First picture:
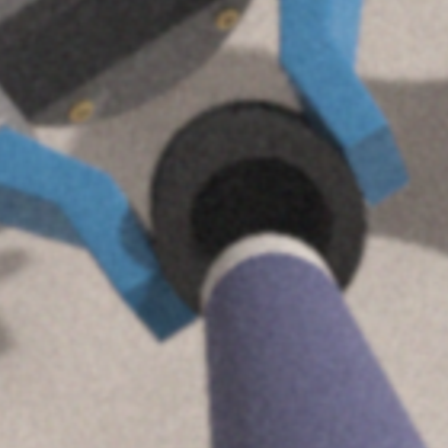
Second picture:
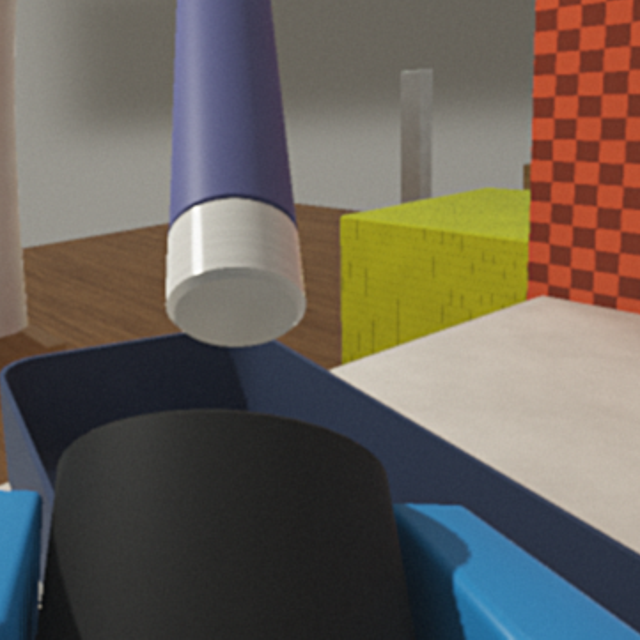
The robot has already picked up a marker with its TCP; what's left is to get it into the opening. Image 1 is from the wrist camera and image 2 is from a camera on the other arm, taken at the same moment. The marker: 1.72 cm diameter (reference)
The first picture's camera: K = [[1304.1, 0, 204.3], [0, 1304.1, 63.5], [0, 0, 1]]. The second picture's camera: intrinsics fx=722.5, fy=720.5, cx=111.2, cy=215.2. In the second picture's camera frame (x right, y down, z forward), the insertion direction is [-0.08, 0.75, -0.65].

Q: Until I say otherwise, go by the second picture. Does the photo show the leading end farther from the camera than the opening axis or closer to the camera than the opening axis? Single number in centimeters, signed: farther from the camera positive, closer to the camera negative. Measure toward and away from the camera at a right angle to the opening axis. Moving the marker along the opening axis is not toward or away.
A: 0.51

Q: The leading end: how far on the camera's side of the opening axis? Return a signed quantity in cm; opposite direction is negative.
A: -0.51
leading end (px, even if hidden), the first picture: (268, 300)
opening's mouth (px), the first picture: (260, 228)
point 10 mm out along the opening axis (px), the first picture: (264, 240)
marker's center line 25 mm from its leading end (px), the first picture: (282, 348)
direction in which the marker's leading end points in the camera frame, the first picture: [-0.01, -0.03, 1.00]
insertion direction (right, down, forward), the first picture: [-0.01, -0.03, 1.00]
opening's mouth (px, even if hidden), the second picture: (217, 480)
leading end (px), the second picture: (235, 314)
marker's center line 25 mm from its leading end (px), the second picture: (229, 171)
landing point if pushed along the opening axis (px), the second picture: (242, 499)
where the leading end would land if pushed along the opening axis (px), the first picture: (258, 266)

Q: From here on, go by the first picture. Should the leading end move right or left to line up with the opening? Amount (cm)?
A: 0.02 cm right
